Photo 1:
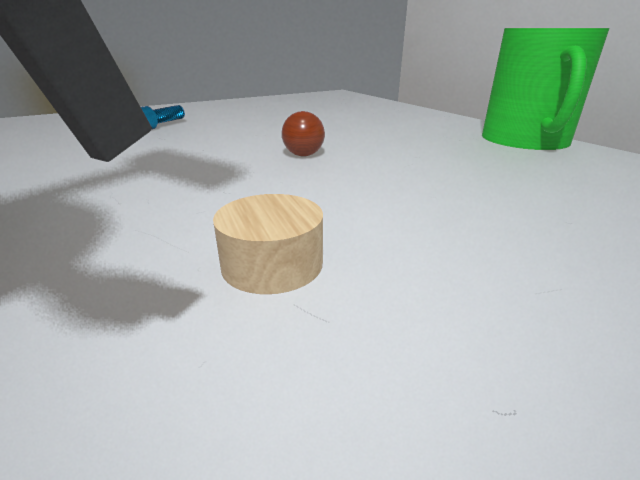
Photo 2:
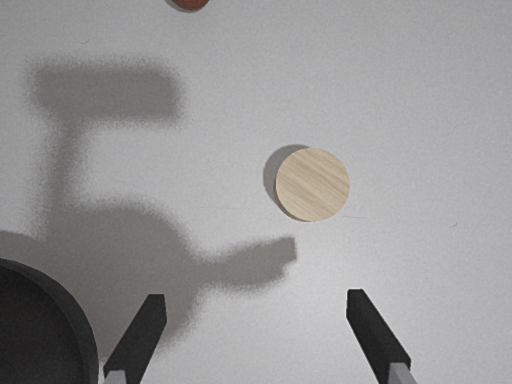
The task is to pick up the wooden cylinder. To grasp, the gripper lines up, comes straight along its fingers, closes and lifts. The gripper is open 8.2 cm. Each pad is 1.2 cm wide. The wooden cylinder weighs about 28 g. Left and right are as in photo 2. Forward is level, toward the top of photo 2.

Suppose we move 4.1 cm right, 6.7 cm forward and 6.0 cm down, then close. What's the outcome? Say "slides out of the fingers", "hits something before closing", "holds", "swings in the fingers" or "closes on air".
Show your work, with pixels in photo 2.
Open fingertips: [256, 183] and [373, 180]
Their height above the table: 1.3 cm
Way in: clear.
The fingers overlap it by 1.6 cm from their tips.
Width at the pads: 4.8 cm
Once gripped, the pads press on it head-on.
Weight: about 28 g
Center of mass: [309, 186]
The pads can hold that.
Answer: holds

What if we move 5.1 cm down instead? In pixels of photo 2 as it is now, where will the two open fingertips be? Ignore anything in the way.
[191, 285] and [320, 281]

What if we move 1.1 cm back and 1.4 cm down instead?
[173, 322] and [338, 318]

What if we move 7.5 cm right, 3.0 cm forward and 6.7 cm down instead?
[304, 237] and [419, 234]

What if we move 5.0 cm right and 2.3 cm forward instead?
[275, 256] and [450, 251]

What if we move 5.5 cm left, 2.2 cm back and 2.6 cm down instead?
[77, 336] and [230, 332]

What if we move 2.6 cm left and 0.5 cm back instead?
[107, 320] and [289, 315]

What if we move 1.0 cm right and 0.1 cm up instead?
[187, 309] and [369, 304]

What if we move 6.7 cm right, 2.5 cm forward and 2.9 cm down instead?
[301, 247] and [444, 243]
